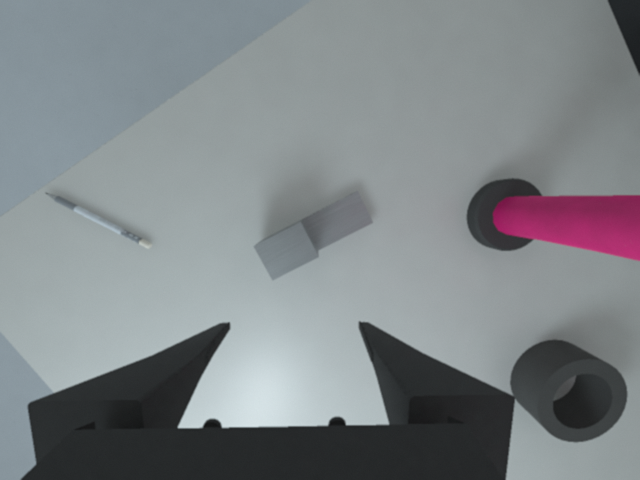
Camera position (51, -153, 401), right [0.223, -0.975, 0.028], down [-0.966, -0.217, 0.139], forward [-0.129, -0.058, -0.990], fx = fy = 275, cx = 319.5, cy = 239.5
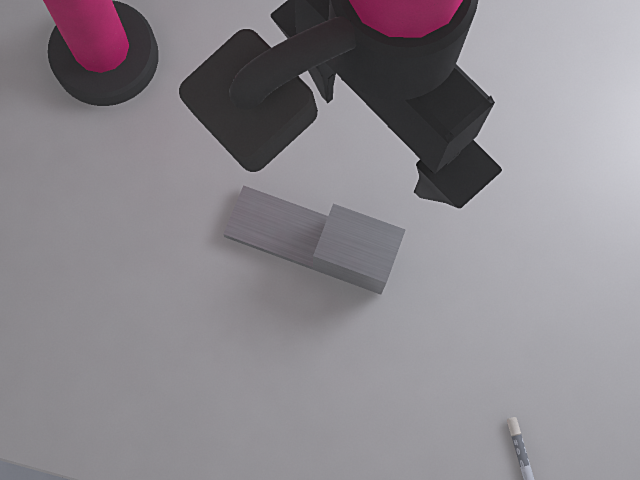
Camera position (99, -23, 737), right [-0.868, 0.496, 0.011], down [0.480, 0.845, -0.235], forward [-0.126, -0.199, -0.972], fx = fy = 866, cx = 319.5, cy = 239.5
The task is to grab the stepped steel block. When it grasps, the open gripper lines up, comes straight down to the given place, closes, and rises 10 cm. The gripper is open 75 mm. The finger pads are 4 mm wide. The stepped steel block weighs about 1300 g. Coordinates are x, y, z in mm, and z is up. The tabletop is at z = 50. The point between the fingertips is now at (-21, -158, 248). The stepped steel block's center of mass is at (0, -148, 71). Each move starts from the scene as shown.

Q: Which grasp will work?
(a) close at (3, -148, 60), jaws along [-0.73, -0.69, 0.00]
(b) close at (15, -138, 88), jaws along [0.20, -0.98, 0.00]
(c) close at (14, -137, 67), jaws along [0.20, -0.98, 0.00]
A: (a)
